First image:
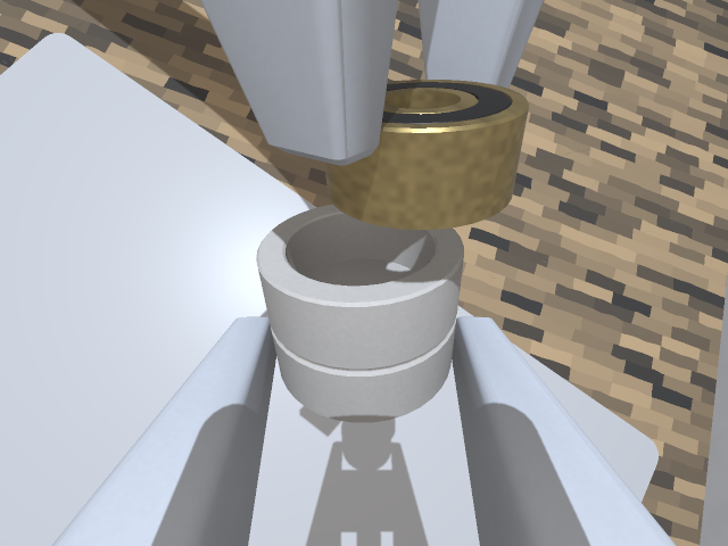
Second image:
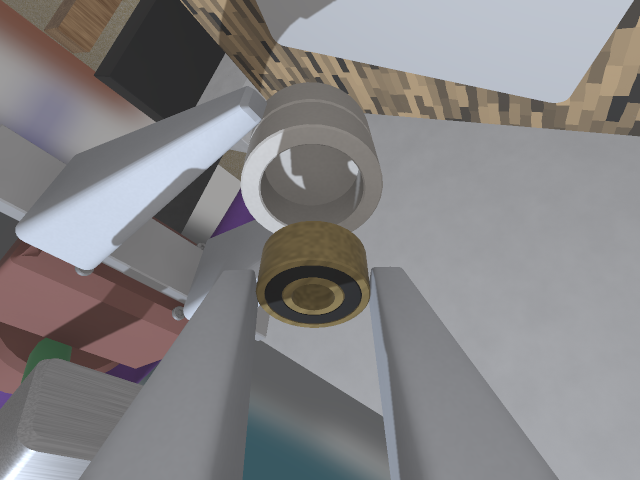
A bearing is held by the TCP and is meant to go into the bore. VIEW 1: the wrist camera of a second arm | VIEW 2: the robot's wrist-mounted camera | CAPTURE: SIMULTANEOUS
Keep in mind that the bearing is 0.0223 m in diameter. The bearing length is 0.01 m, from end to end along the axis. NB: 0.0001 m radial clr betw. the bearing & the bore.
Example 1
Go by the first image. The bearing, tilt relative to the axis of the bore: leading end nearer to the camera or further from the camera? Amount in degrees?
Further, 2.2°
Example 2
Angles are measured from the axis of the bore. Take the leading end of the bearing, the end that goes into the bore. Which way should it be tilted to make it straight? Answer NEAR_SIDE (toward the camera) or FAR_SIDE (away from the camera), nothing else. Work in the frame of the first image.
NEAR_SIDE
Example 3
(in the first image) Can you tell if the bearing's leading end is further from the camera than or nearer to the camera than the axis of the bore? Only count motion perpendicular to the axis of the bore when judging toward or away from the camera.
Nearer
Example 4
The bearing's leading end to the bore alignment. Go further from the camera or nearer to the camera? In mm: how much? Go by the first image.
Further, 6 mm
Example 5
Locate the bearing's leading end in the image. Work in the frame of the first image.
(417, 185)
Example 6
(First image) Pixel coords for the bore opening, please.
(359, 241)
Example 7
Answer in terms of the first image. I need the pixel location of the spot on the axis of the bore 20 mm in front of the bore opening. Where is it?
(353, 99)
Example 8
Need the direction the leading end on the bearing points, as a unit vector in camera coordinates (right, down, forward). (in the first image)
[0.04, 0.81, 0.58]
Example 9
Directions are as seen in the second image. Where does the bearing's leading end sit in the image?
(314, 259)
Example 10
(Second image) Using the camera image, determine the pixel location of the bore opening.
(312, 192)
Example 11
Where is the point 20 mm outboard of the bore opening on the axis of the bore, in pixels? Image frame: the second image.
(313, 258)
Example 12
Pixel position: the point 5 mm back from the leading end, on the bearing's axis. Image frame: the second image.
(313, 277)
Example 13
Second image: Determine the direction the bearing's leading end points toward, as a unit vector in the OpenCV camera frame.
[0.01, -0.70, 0.72]
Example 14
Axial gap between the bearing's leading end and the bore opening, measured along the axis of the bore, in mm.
11 mm
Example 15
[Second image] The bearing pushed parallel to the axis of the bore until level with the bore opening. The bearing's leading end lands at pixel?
(313, 226)
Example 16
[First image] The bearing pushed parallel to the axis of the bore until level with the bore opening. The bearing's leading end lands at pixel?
(414, 261)
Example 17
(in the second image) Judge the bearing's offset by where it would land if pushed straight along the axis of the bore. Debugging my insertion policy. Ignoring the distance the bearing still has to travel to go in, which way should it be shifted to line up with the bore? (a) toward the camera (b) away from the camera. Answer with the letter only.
a
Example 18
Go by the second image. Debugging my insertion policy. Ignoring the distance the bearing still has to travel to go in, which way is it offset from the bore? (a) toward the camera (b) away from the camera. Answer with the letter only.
b
